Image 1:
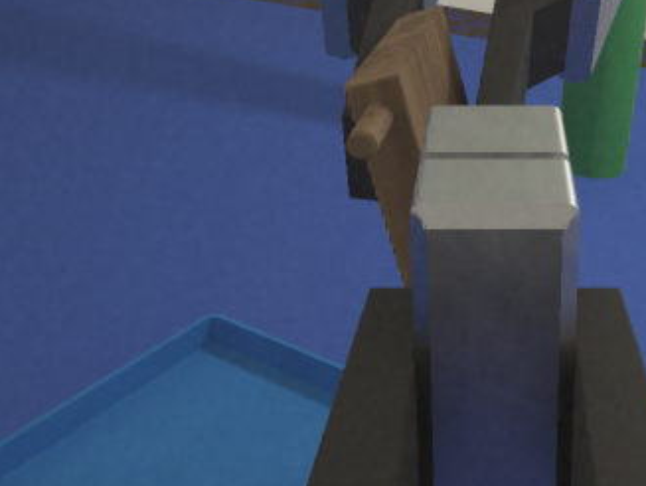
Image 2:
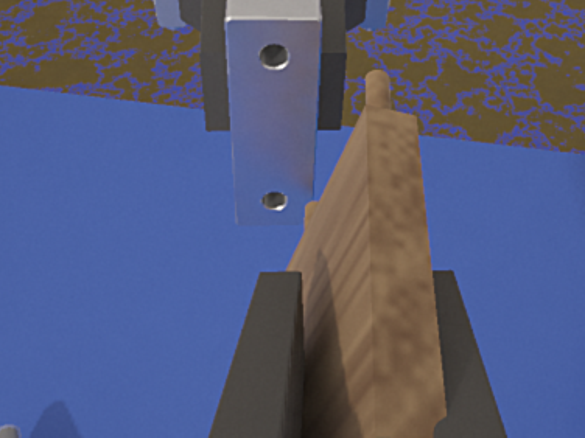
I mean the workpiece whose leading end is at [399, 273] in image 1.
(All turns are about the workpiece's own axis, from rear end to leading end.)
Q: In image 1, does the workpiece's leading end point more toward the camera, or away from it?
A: Toward

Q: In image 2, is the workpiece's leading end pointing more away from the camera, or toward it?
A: Away

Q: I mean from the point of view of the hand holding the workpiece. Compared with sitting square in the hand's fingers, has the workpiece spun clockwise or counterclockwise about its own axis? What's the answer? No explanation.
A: Clockwise

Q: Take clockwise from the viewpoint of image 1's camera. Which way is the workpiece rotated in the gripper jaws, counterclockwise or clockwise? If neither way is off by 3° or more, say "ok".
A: Counterclockwise
